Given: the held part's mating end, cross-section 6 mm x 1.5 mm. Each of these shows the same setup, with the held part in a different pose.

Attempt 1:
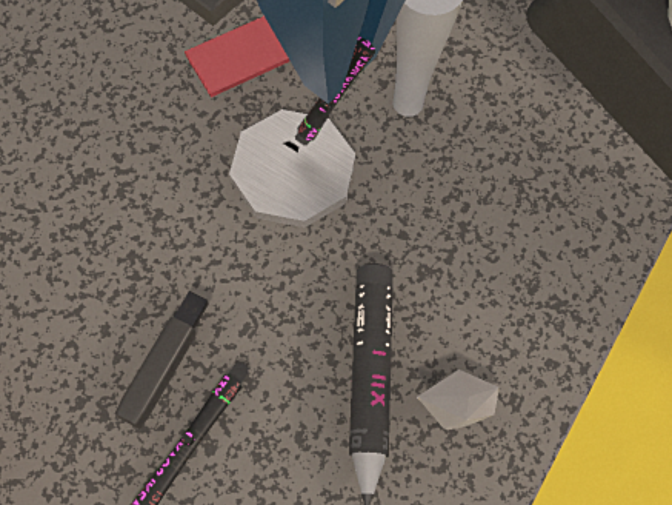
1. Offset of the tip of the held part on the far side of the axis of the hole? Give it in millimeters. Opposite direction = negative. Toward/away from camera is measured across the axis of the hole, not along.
-2.3
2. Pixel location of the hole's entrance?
(292, 145)

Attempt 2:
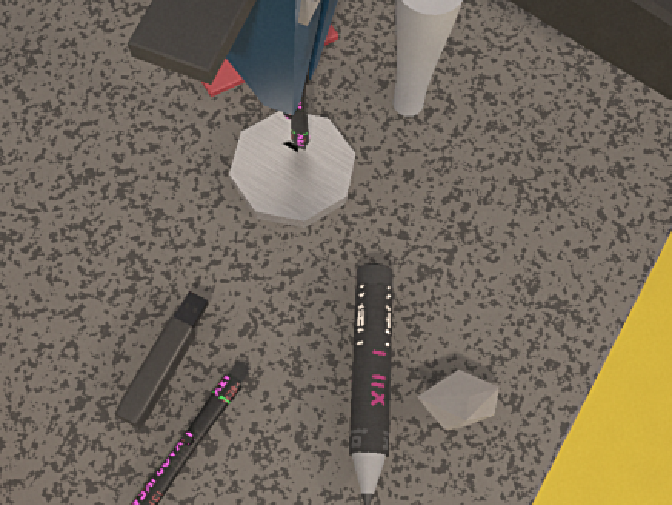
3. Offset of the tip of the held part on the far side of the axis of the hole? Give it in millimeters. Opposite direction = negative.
-1.7
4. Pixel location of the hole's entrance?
(292, 145)

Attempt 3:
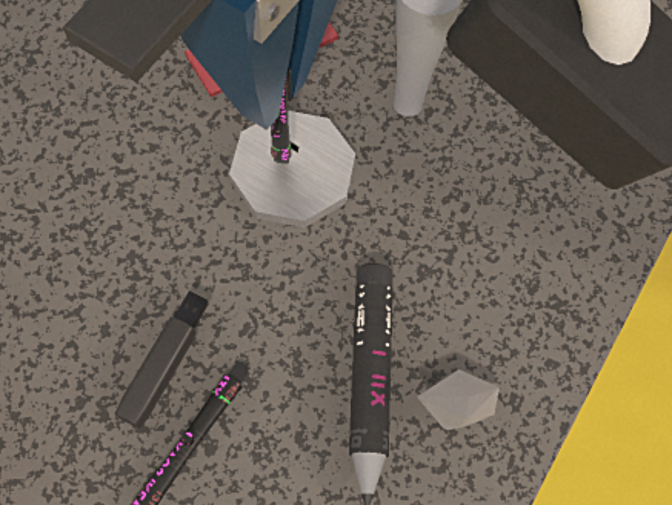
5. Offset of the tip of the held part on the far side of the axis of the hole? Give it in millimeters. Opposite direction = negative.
-7.7
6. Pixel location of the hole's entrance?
(292, 145)

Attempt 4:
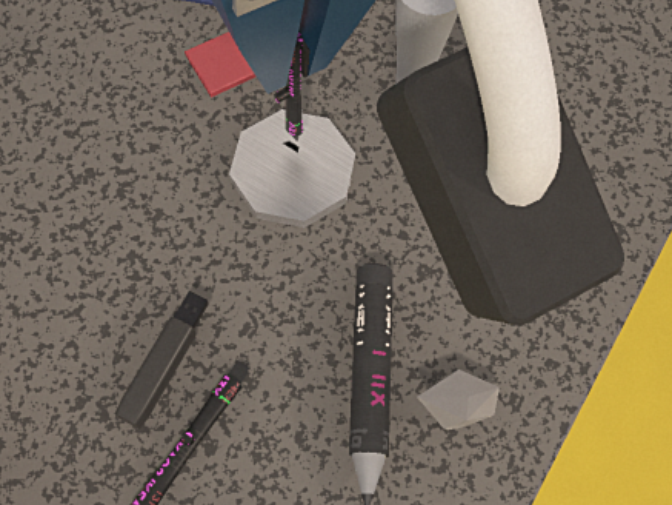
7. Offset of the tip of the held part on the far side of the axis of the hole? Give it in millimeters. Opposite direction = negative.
-1.1
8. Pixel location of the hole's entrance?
(292, 145)

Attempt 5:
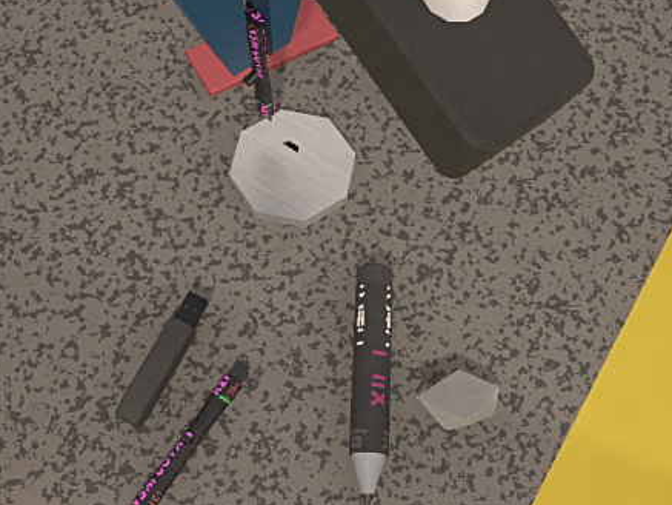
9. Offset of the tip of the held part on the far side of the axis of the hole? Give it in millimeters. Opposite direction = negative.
4.8
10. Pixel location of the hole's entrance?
(292, 145)

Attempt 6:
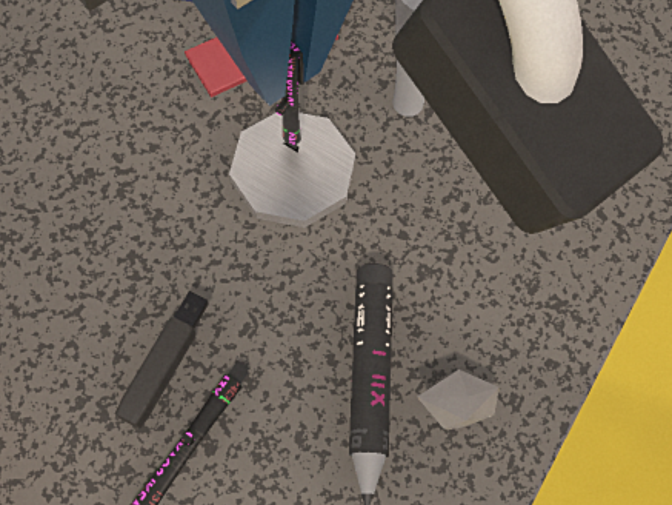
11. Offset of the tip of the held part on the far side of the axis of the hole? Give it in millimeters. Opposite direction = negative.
-0.1
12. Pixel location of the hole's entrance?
(292, 145)

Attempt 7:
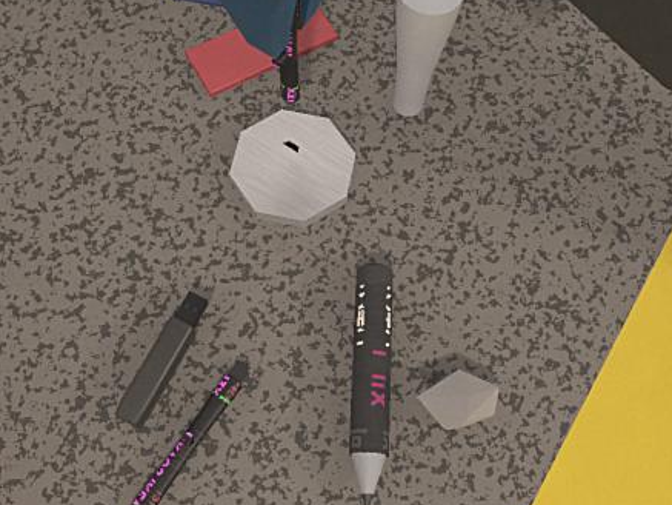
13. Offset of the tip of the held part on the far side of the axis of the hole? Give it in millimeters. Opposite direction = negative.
0.0
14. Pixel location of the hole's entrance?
(292, 145)

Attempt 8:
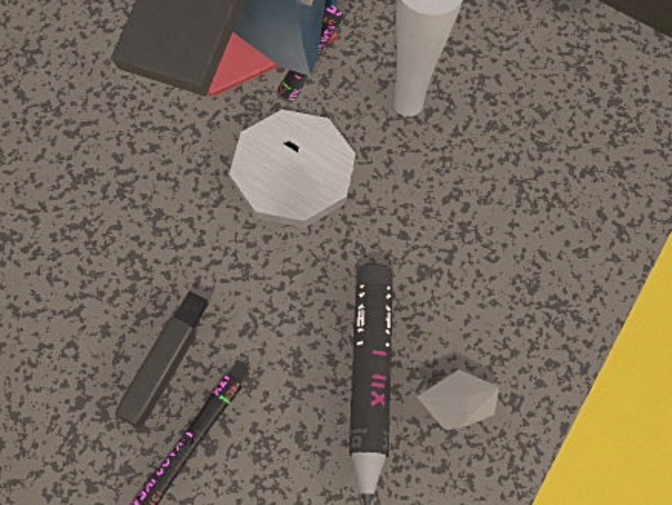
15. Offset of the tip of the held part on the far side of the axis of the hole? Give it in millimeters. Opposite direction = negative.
3.8
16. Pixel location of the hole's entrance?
(292, 145)
